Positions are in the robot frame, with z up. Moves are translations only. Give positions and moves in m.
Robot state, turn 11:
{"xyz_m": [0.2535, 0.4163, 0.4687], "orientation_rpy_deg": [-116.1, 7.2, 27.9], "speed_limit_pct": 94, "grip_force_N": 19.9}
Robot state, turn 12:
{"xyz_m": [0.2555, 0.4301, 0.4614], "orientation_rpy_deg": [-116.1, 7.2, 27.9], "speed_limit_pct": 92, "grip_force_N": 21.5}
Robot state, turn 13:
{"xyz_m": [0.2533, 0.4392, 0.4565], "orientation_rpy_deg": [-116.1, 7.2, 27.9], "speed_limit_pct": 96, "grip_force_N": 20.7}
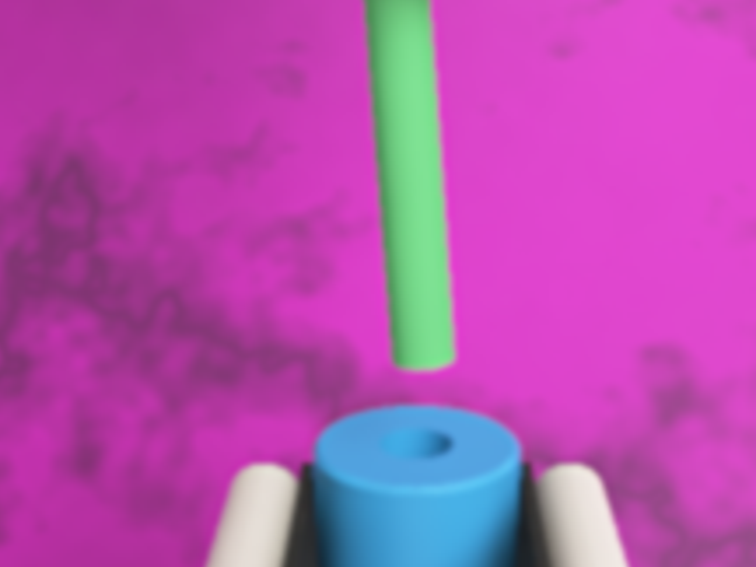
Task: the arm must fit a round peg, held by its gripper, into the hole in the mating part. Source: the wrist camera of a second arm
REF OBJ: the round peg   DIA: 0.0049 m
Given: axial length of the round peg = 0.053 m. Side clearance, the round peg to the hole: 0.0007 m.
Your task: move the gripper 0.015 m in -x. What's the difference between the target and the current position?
[-0.0150, 0.0000, 0.0000]
